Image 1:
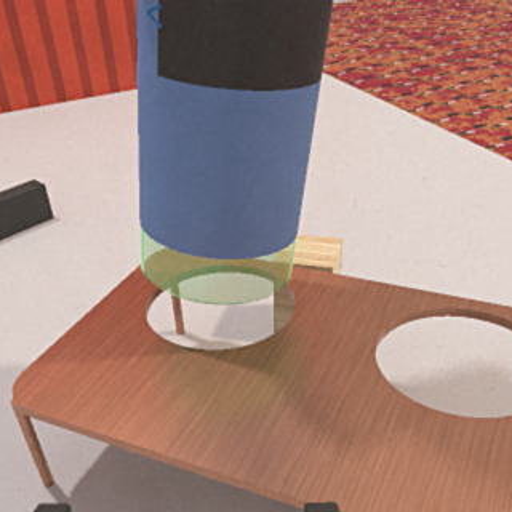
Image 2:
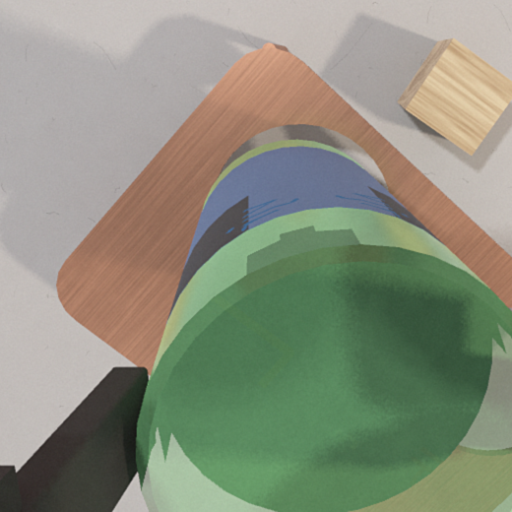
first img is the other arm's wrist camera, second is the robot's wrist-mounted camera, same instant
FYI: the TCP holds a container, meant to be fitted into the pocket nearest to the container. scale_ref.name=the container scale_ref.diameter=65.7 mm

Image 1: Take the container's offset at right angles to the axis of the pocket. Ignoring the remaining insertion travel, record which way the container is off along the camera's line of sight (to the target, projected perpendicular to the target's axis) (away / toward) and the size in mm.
Toward, 1.7 mm
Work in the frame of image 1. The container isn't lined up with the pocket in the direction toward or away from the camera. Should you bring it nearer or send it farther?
Farther
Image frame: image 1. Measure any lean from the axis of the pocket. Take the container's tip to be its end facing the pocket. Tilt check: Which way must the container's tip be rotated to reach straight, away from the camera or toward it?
The tip must be rotated 2.1° away from the camera.
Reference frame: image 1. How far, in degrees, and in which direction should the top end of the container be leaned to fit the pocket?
7.9° to the left
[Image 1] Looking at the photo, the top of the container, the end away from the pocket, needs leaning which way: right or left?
left
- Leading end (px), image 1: (216, 267)
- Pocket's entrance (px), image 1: (220, 303)
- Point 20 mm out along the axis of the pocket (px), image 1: (217, 265)
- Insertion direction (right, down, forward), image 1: [0.06, 0.75, 0.66]
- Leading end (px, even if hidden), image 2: (296, 231)
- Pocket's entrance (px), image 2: (302, 214)
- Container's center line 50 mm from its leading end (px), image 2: (307, 274)
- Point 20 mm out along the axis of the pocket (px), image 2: (298, 227)
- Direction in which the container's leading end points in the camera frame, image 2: [-0.21, -0.26, 0.94]
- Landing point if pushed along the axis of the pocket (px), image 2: (300, 218)
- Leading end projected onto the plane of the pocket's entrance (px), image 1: (219, 305)
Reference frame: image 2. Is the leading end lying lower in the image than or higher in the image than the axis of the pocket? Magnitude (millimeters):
Lower, 1.5 mm
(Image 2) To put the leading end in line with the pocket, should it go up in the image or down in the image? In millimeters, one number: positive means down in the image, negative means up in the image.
-1.5
